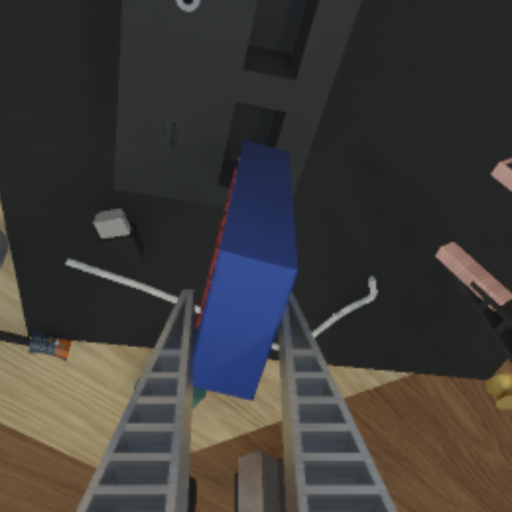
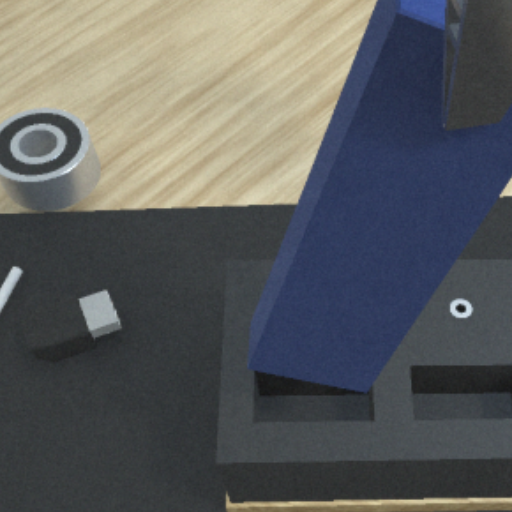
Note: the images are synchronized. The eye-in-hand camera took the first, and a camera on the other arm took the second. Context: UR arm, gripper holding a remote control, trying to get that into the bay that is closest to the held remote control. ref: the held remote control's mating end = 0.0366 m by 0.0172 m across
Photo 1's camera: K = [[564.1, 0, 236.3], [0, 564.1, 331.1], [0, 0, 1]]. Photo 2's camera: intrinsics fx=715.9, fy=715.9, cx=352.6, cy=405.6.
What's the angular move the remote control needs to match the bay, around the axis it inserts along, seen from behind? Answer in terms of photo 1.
2 degrees counterclockwise
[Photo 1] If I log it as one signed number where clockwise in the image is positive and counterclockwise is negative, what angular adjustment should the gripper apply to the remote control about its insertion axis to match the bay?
-2°
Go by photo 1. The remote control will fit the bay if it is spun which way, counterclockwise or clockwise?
counterclockwise
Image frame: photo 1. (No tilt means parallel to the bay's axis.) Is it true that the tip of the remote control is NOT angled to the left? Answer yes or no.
yes
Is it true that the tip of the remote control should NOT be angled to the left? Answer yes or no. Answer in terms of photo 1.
no
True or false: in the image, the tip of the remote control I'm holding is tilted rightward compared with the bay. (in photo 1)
True
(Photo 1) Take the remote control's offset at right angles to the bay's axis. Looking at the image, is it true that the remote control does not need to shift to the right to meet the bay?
Yes
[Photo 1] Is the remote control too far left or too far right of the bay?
right
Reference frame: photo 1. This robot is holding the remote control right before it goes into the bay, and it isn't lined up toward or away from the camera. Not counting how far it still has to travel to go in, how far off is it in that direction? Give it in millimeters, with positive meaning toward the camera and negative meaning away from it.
-1.6 mm
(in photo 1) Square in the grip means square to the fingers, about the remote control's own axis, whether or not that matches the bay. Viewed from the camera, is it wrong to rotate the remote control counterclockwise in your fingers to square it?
No
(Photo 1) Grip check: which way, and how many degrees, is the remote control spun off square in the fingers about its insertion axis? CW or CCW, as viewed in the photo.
CW 14°
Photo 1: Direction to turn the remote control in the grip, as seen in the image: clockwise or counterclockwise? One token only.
counterclockwise
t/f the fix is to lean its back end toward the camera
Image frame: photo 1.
false
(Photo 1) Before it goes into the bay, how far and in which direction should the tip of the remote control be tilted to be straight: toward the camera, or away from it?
20° toward the camera
